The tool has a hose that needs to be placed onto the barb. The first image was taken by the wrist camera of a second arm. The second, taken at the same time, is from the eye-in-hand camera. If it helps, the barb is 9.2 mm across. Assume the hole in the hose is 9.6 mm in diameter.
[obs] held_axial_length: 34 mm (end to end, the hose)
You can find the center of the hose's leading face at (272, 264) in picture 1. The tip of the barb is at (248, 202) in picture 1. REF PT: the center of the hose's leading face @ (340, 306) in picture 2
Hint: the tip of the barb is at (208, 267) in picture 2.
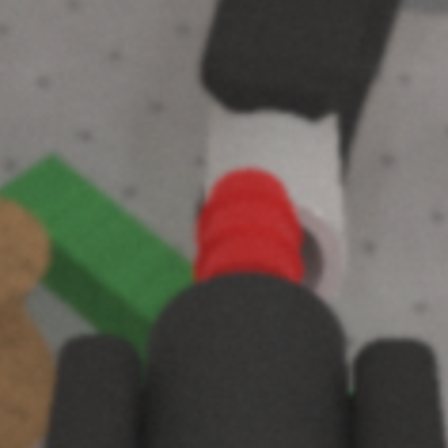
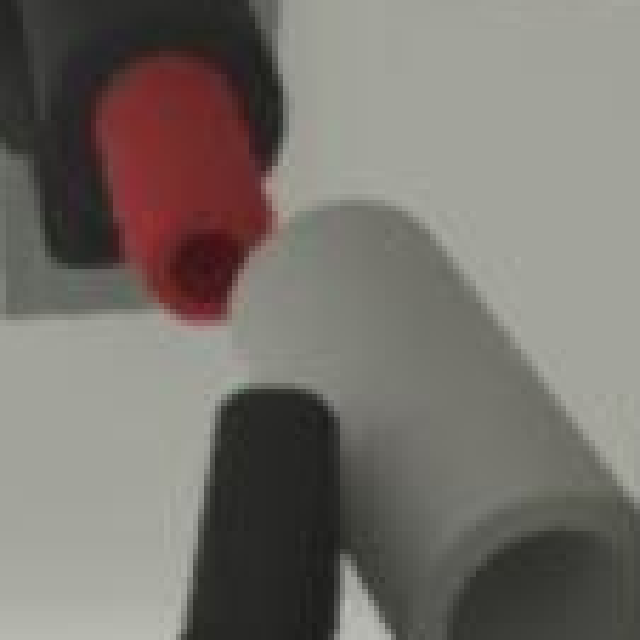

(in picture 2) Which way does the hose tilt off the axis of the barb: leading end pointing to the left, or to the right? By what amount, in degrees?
6.5° left
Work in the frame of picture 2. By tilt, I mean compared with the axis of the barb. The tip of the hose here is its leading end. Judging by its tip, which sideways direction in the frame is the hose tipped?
Left
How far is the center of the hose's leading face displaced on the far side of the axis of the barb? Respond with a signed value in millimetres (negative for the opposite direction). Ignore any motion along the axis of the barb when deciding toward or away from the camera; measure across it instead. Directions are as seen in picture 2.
4.4
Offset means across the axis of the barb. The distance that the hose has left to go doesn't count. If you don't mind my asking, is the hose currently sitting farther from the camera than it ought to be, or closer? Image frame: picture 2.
farther
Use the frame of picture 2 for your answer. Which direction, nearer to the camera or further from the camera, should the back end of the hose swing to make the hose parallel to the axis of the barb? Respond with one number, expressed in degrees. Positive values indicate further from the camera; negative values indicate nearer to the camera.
-2.7
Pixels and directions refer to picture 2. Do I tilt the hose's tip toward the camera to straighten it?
No.
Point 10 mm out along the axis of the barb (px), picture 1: (249, 146)
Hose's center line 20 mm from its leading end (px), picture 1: (273, 175)
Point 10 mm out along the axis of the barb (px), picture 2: (231, 344)
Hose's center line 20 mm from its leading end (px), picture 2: (449, 473)
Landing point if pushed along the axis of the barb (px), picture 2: (336, 295)
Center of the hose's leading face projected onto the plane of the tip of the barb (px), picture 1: (272, 273)
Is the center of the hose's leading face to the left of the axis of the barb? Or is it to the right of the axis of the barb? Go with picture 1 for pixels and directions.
Right
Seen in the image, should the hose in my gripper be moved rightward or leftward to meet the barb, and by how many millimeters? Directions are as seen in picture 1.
Leftward, 2.1 mm
